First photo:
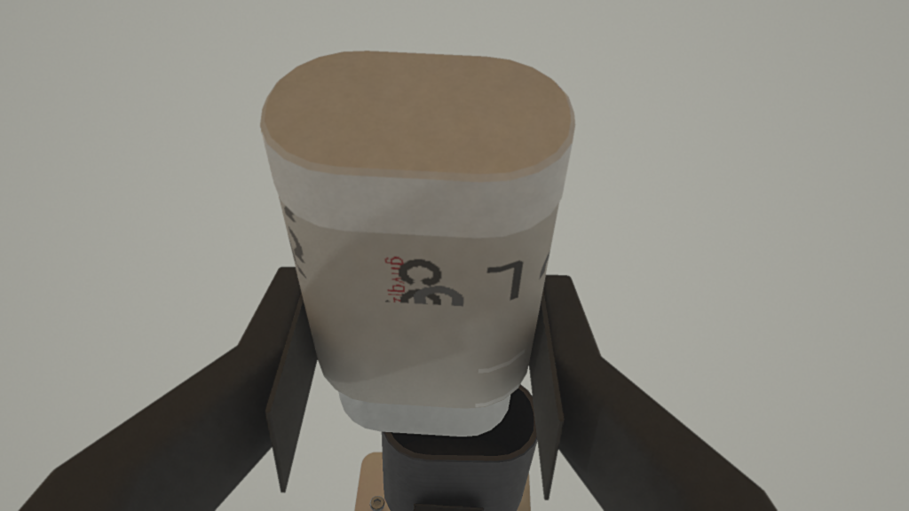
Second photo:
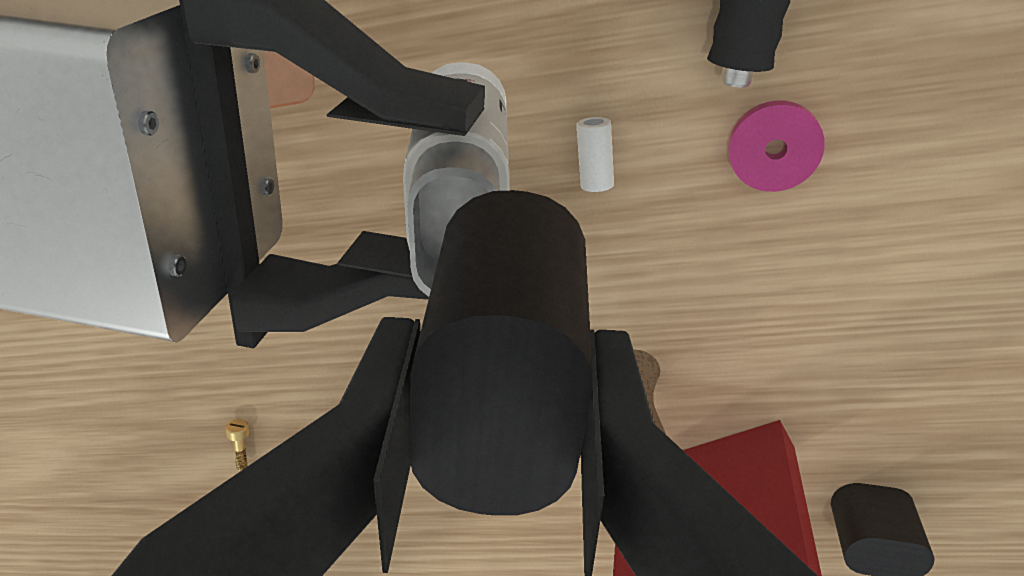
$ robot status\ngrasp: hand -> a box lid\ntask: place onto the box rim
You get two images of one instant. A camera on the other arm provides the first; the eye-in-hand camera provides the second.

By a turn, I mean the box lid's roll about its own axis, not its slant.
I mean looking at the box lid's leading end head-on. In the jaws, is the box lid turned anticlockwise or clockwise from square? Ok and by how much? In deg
Anticlockwise, 3.1°
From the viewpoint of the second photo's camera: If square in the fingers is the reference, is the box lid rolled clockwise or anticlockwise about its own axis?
Clockwise
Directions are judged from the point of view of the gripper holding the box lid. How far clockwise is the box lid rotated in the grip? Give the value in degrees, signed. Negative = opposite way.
3.1
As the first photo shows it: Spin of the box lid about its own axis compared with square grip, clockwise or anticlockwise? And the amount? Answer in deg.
Anticlockwise, 3.1°
